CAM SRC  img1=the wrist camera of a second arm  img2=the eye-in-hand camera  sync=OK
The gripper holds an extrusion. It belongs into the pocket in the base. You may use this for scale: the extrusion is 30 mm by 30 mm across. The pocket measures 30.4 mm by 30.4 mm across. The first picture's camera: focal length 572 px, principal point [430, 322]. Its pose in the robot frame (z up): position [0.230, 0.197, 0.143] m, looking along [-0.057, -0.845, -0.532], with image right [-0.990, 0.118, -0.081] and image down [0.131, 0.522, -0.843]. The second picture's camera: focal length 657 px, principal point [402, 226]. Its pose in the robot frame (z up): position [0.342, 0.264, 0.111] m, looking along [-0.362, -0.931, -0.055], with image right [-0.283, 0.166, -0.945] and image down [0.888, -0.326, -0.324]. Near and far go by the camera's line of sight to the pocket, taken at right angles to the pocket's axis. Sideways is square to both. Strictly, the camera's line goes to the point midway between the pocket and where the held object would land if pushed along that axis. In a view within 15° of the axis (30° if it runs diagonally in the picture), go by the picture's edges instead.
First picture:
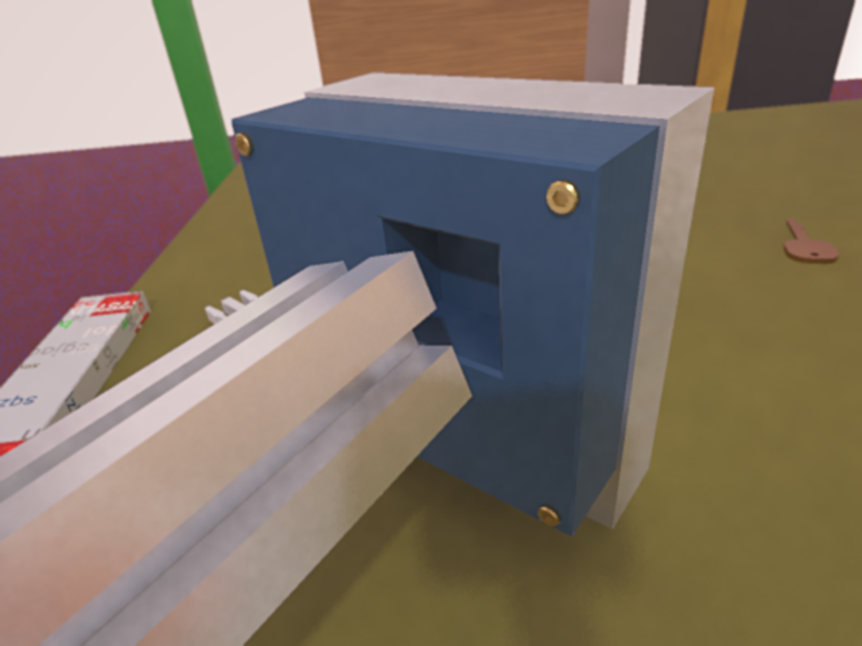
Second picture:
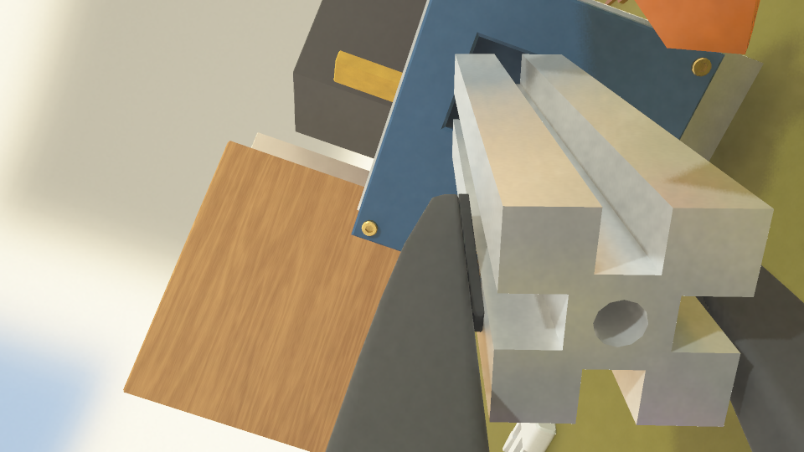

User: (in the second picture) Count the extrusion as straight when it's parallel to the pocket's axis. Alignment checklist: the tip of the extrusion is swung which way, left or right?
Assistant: left
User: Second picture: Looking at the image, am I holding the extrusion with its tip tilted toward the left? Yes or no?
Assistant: Yes
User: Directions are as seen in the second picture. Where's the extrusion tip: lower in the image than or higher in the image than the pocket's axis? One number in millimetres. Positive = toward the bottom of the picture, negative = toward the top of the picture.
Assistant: -1.7
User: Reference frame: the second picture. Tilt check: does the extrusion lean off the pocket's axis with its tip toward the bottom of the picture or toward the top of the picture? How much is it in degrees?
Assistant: 1° down
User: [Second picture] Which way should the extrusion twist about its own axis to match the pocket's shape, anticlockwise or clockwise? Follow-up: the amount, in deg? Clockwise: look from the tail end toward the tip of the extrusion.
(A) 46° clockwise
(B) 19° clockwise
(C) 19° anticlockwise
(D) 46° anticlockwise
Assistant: B
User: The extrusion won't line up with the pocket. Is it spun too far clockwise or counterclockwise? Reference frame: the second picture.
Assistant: It's spun 19° too far counterclockwise.
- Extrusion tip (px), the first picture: [387, 328]
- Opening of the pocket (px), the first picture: [438, 296]
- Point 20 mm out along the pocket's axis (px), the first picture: [377, 340]
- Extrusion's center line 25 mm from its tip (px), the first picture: [293, 404]
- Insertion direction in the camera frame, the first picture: [0.61, -0.46, 0.64]
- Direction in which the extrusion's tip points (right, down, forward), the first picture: [0.59, -0.51, 0.63]
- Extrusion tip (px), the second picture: [505, 106]
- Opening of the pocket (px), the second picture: [506, 99]
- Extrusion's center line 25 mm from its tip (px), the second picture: [516, 127]
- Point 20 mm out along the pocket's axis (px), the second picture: [510, 114]
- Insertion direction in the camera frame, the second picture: [0.08, -0.39, 0.92]
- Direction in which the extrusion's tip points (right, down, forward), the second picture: [0.03, -0.38, 0.92]
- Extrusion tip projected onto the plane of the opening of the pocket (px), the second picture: [501, 93]
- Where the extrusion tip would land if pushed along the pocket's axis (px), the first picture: [441, 289]
